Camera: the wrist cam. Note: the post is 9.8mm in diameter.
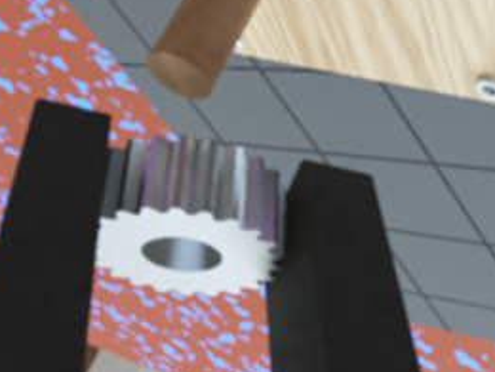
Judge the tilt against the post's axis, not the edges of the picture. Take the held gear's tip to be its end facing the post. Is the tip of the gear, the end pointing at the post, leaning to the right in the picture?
No

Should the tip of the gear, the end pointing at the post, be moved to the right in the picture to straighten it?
Yes

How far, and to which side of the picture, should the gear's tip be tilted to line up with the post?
20° to the right

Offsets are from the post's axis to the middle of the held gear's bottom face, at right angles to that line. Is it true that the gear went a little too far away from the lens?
Yes

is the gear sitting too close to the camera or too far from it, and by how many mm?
too far from the camera, 3.5 mm

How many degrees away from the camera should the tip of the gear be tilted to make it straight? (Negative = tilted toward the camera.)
-7°

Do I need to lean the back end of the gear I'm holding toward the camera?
No.

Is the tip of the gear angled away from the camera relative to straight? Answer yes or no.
yes

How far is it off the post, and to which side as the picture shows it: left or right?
8.1 mm to the right

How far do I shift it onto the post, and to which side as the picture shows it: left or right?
8.1 mm to the left

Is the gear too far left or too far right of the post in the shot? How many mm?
Right, 8.1 mm
